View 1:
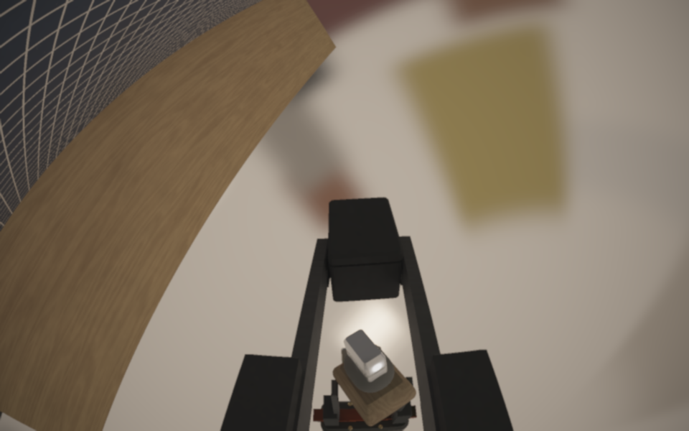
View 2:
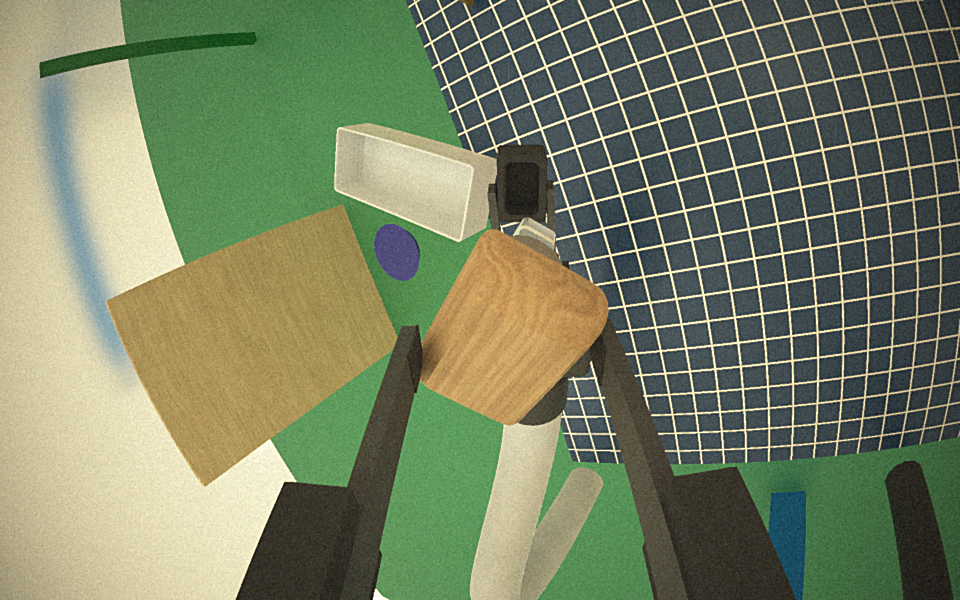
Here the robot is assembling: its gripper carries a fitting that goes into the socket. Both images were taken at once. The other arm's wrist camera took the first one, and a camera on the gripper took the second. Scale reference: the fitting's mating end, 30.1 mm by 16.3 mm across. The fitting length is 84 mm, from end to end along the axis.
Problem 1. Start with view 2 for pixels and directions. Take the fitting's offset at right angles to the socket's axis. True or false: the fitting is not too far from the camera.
False

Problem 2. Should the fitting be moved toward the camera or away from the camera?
toward the camera

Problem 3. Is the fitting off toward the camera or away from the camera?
away from the camera

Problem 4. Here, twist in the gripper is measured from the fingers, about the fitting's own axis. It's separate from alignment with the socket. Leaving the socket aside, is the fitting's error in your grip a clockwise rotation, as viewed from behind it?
Yes

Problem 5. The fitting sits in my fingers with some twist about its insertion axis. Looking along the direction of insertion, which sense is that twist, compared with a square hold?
Clockwise

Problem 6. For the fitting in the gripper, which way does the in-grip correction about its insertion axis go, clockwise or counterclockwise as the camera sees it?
counterclockwise

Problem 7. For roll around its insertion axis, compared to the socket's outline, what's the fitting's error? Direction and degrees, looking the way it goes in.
Clockwise 28°

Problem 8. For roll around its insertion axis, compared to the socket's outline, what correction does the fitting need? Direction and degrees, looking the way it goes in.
Counterclockwise 28°

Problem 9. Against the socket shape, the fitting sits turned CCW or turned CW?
CW

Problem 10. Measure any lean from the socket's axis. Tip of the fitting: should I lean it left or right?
Left.

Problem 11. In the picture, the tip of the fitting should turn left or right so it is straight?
left

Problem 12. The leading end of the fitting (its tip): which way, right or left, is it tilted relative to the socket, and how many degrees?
Right, 7°
